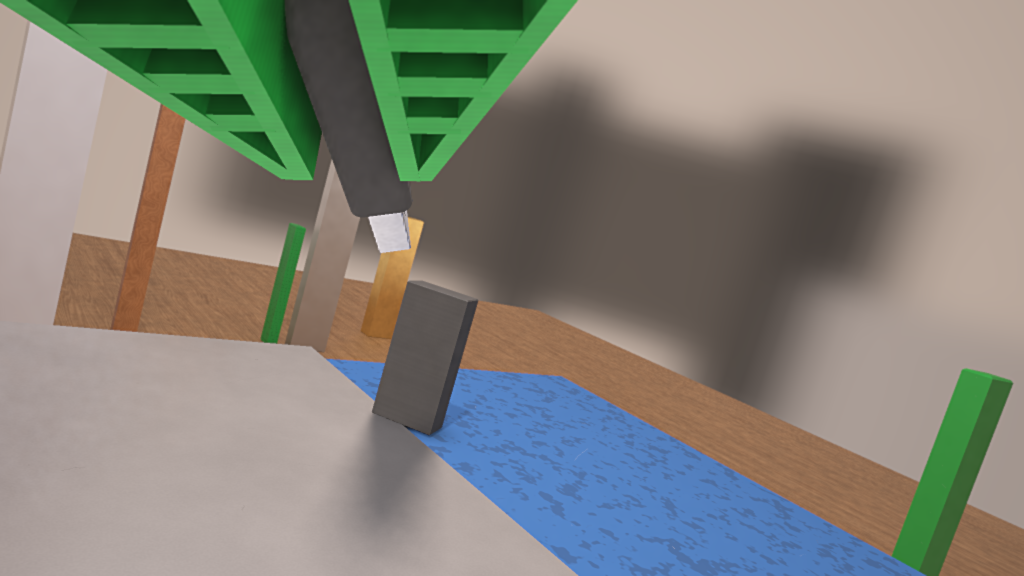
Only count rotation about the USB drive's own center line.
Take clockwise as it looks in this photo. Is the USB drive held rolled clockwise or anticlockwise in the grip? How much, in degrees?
10° anticlockwise
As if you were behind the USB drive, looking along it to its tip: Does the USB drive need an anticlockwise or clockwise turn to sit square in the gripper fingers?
clockwise
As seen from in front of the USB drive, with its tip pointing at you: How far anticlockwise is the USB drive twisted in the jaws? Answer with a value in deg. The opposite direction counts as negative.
-10
